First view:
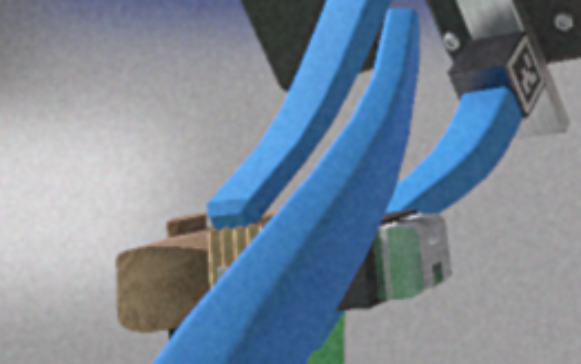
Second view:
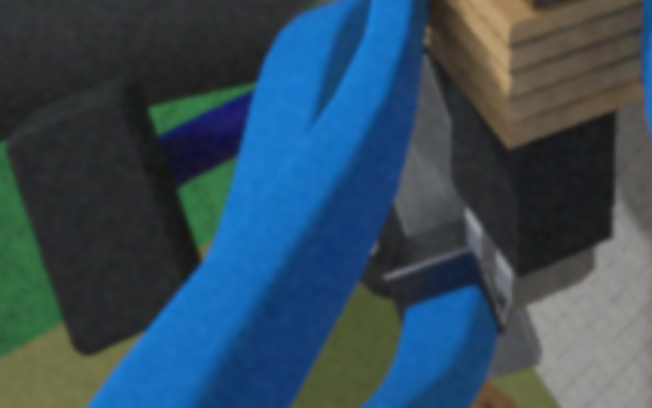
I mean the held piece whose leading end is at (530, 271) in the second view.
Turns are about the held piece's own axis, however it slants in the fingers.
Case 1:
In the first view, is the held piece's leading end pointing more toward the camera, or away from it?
Toward
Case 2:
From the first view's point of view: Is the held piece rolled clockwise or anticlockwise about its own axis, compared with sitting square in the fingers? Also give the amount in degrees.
29 degrees clockwise
